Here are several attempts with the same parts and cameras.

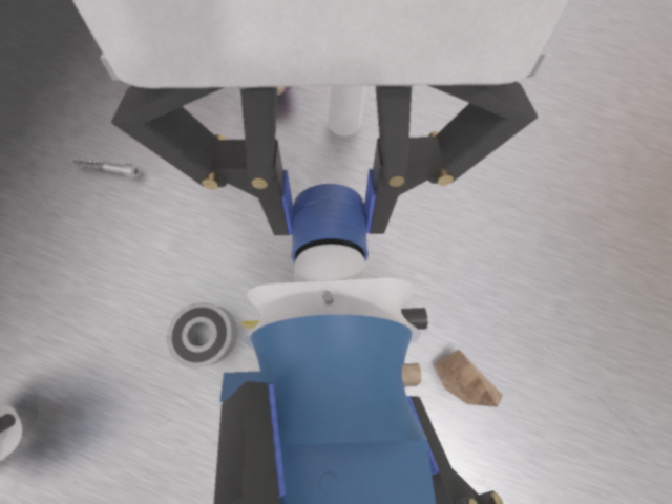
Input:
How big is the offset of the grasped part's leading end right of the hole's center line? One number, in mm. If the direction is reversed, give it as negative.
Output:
0.1
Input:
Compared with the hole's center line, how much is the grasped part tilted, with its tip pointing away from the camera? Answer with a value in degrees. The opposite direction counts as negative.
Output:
0

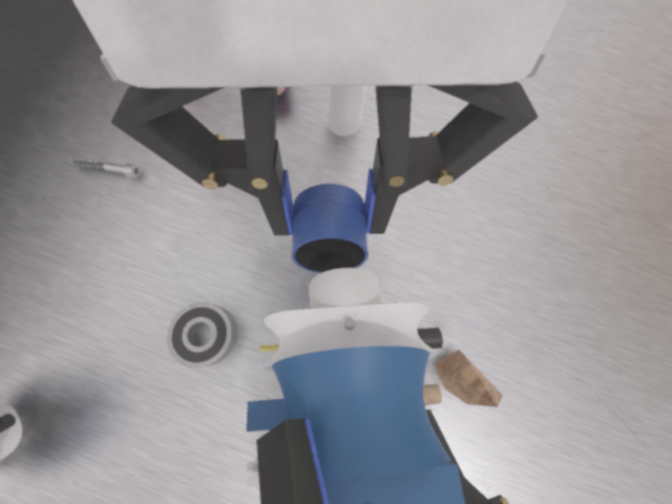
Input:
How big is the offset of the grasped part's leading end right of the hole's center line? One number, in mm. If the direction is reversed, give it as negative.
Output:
4.8
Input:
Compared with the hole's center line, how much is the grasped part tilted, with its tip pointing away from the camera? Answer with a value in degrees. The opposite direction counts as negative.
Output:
-2

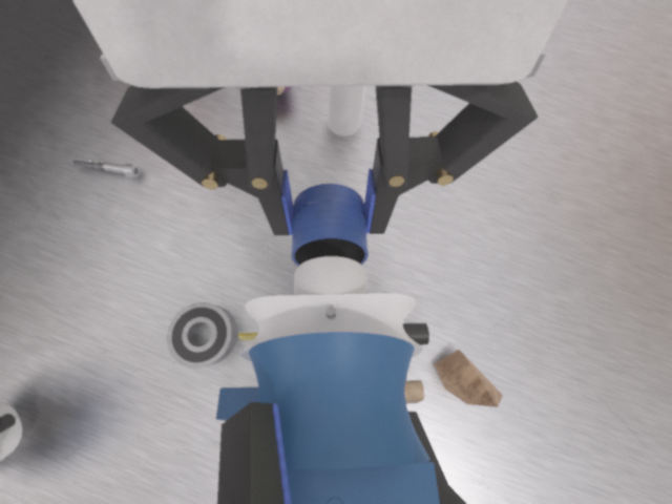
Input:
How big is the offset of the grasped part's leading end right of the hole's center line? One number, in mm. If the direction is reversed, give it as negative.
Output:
0.0
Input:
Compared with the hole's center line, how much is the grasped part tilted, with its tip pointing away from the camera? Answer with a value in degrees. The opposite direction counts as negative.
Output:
0

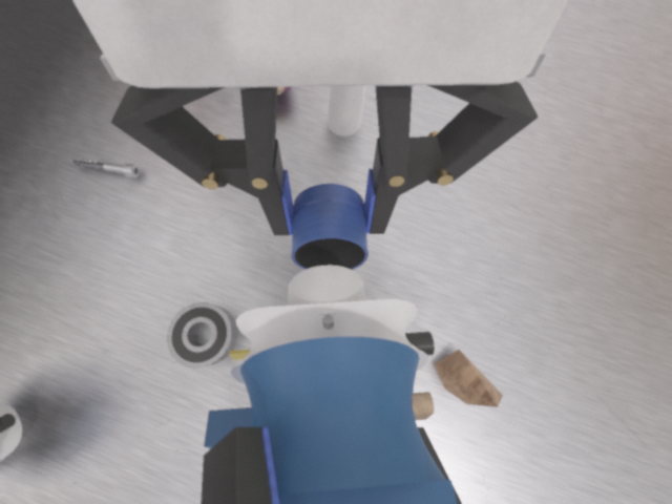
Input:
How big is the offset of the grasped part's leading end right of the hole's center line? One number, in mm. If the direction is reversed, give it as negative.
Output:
-1.7
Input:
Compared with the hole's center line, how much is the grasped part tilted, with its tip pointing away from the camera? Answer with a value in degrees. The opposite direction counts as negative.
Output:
6

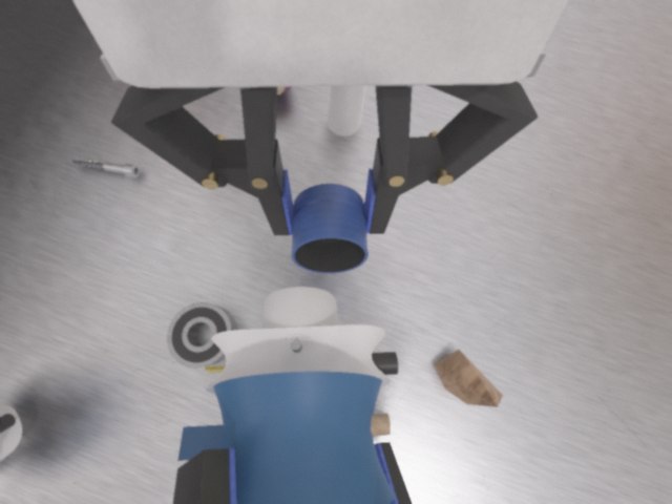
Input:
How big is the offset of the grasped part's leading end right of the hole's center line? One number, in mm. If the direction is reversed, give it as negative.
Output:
-10.8
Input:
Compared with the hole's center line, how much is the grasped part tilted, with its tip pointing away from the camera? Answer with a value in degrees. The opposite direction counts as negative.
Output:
1

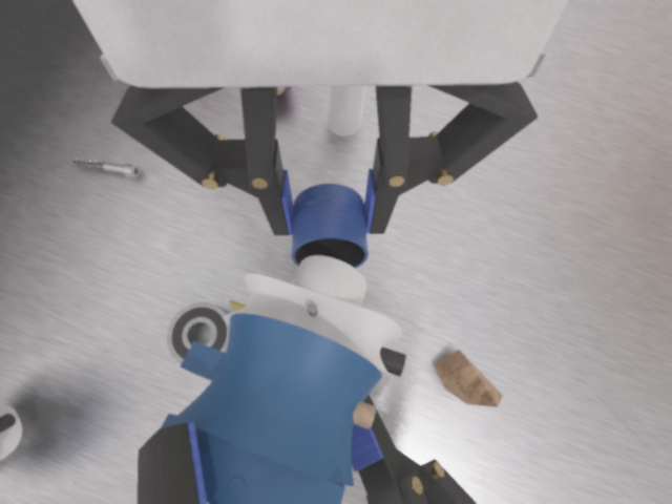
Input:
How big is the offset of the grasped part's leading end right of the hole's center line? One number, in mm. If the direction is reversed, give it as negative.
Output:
1.4
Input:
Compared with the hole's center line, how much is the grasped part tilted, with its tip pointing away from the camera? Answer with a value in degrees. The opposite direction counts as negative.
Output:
1

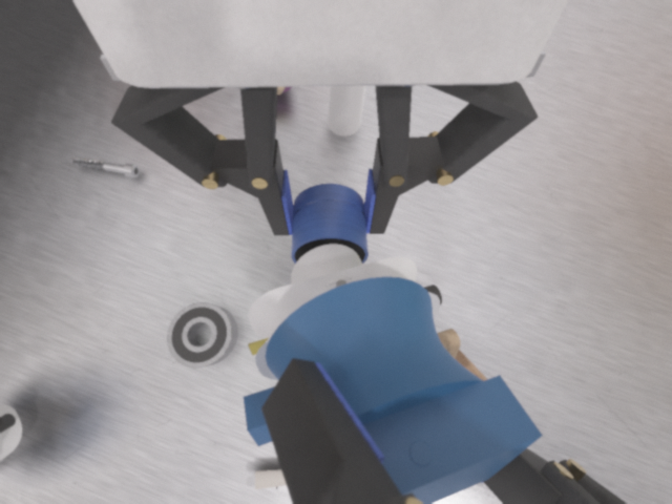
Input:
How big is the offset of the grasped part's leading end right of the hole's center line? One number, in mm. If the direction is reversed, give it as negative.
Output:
-1.8
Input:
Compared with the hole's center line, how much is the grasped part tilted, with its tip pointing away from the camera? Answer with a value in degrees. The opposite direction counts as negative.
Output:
17
